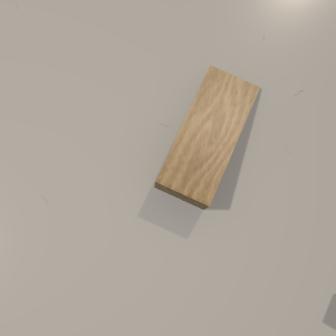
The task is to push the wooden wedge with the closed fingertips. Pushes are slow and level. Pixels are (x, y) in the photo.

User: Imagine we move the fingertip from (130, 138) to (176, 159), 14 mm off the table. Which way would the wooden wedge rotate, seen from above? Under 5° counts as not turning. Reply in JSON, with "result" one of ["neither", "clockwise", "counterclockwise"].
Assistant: {"result": "counterclockwise"}
